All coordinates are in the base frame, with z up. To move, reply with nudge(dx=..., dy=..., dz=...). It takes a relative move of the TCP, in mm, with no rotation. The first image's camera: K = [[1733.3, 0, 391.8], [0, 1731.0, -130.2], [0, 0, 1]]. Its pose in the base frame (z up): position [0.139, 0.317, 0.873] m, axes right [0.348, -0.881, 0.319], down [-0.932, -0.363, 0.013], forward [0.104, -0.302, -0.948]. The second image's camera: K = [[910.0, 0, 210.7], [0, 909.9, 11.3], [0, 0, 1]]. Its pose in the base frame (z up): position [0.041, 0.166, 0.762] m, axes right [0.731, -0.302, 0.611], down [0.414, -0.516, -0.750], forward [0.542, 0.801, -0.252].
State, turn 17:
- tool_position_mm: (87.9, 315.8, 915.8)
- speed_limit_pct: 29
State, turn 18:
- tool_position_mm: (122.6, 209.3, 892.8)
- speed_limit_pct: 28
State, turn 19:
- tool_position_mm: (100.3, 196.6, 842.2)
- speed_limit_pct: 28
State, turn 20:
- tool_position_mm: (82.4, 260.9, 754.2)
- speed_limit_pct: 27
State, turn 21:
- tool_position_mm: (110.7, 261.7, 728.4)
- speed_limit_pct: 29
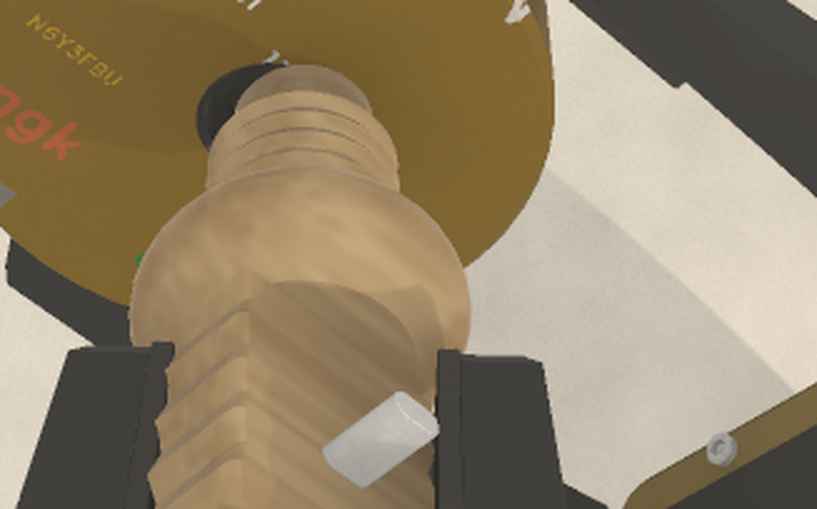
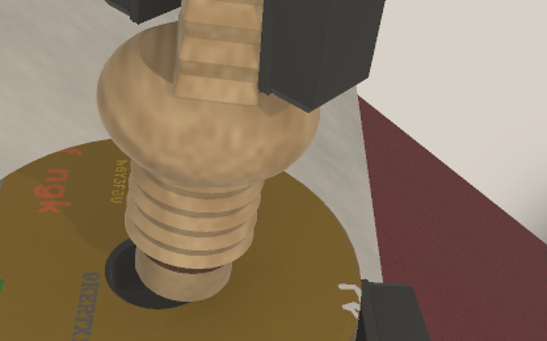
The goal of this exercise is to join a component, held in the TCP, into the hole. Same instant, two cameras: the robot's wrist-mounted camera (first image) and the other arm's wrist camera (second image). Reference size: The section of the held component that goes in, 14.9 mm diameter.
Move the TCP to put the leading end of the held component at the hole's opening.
nudge(dx=-1.7, dy=2.0, dz=-3.0)

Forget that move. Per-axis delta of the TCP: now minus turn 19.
(10.4, 65.1, -113.8)

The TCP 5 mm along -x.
nudge(dx=-5.0, dy=0.0, dz=0.0)
